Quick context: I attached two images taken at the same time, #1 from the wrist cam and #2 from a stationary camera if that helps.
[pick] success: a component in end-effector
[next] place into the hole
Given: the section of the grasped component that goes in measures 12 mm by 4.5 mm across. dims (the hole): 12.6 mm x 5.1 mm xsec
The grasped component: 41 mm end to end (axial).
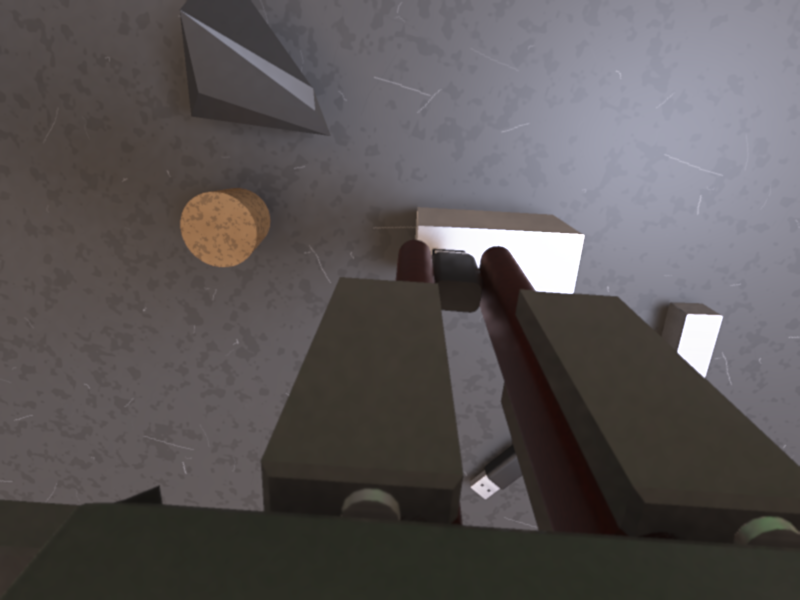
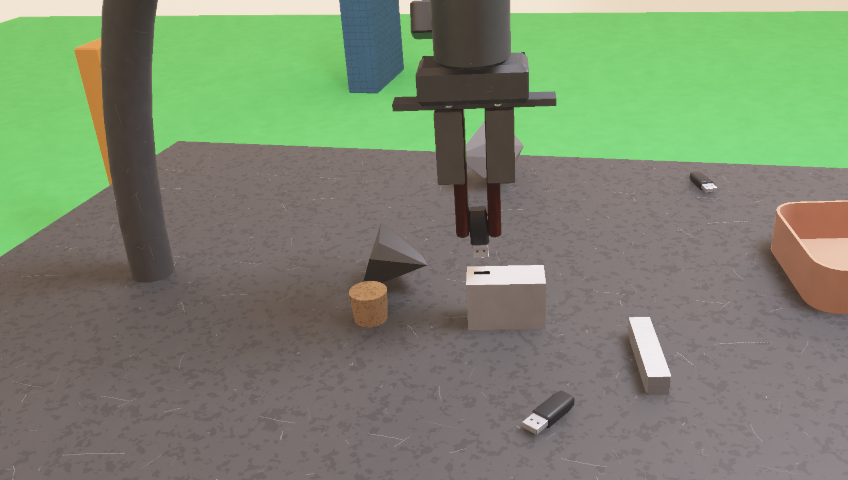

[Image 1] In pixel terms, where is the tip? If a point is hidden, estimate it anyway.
[451, 257]
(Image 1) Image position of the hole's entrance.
[448, 255]
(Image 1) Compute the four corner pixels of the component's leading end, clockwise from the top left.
[435, 249], [469, 252], [468, 265], [433, 262]
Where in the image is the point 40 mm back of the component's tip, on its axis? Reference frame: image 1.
[457, 295]
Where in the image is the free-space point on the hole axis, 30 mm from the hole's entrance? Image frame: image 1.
[454, 280]
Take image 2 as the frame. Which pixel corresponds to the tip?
[481, 256]
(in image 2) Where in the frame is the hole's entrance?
[481, 272]
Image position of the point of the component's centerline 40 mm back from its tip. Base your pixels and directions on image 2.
[477, 210]
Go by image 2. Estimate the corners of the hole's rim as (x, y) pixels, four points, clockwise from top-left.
[473, 271], [489, 271], [489, 274], [473, 274]
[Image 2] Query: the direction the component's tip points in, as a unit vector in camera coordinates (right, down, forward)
[0.10, 0.89, 0.44]
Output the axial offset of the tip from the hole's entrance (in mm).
13.4 mm
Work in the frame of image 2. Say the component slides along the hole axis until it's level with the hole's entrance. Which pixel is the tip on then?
[481, 271]
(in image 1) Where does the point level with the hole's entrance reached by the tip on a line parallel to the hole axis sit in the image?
[448, 248]
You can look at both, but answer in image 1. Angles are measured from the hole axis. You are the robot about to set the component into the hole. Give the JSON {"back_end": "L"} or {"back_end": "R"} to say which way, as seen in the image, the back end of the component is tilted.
{"back_end": "L"}
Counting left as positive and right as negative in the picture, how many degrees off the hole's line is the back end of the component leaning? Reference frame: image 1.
2°
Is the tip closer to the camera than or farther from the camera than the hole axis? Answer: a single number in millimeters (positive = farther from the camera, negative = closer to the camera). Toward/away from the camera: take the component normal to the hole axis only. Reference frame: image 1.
-2.9
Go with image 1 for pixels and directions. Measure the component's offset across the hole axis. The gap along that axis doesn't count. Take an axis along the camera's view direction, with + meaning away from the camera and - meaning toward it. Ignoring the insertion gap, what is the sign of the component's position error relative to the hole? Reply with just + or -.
-
